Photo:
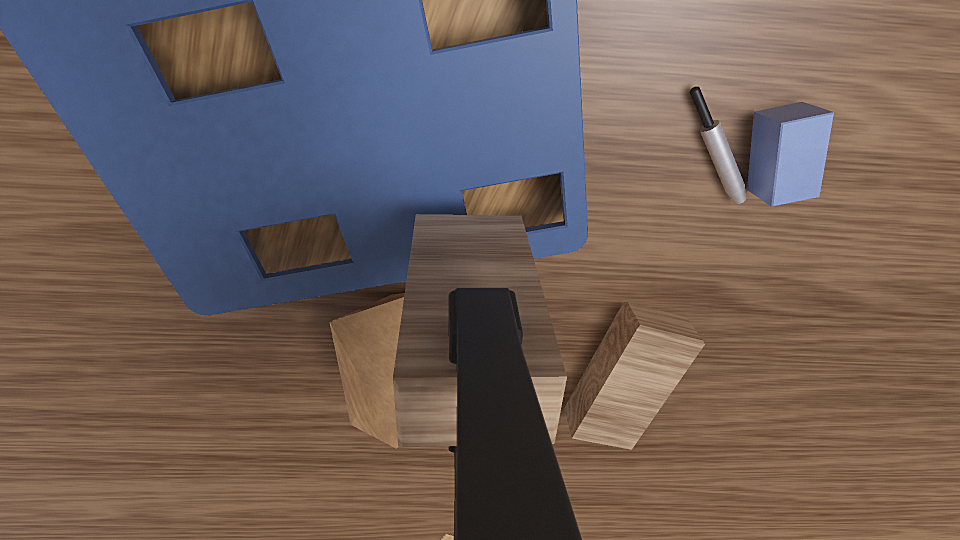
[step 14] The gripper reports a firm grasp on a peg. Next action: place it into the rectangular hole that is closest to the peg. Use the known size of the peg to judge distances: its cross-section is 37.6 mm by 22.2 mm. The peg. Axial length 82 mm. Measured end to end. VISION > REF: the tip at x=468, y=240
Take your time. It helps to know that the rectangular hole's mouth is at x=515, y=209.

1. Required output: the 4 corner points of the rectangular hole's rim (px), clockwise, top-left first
x=461, y=191, x=561, y=173, x=565, y=226, x=472, y=242

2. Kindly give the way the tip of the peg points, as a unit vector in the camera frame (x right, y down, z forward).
[-0.05, -0.53, 0.84]

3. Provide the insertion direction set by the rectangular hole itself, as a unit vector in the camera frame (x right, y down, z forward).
[-0.06, -0.56, 0.82]

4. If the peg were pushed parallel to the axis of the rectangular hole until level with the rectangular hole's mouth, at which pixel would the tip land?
x=466, y=221

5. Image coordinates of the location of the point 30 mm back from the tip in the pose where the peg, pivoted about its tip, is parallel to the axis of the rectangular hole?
x=471, y=289

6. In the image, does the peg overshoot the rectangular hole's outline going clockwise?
Yes.

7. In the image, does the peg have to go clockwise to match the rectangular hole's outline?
No.

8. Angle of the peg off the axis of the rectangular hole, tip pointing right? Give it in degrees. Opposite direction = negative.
0

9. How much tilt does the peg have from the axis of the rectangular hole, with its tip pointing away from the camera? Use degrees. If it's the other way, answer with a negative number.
2

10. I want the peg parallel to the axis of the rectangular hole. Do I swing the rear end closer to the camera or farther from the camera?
farther

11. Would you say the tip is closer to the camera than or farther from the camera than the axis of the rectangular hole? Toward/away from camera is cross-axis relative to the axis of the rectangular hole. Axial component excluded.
farther
